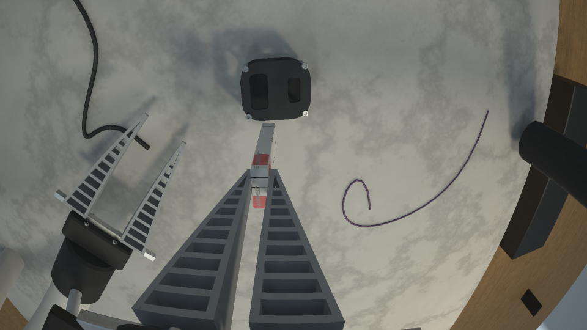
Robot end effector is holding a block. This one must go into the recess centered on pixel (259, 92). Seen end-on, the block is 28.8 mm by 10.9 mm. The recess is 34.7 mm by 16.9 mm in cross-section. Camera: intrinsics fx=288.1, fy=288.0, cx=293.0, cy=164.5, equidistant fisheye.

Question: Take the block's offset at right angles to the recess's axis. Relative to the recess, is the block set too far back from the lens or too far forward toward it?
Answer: Too far back from the lens, 34.0 mm.
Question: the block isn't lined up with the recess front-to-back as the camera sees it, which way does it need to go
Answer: forward, toward the camera
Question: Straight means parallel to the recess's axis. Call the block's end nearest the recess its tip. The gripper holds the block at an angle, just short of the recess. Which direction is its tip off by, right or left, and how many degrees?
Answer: Right, 6.8 degrees
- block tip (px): [268, 138]
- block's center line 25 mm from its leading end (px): [266, 150]
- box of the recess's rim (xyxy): [249, 73, 269, 110]
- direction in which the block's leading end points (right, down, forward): [-0.01, -0.45, 0.89]
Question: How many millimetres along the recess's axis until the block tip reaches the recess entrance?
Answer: Hard to tell from nearly end-on: about 25 to 53 mm. A side view would settle it.
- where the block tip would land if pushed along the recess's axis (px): [267, 125]
